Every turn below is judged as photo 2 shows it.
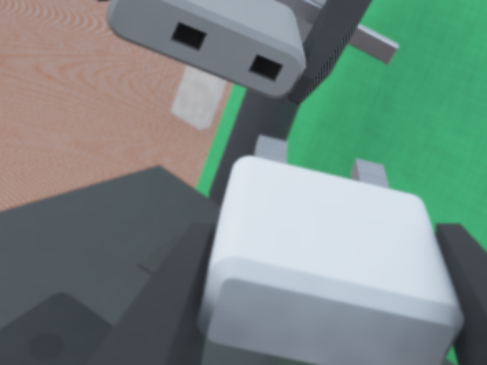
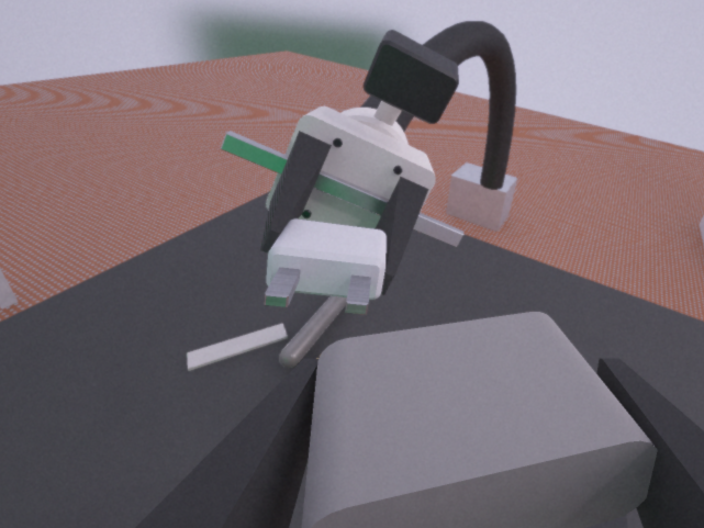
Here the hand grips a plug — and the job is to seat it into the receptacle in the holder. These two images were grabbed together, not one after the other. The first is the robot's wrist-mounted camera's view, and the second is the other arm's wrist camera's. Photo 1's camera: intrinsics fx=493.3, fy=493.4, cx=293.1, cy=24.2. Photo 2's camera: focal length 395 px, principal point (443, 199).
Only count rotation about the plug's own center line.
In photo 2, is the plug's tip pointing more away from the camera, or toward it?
toward
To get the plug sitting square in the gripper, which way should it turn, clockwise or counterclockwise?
clockwise
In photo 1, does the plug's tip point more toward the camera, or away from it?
away
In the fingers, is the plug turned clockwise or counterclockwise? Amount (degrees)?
16 degrees counterclockwise
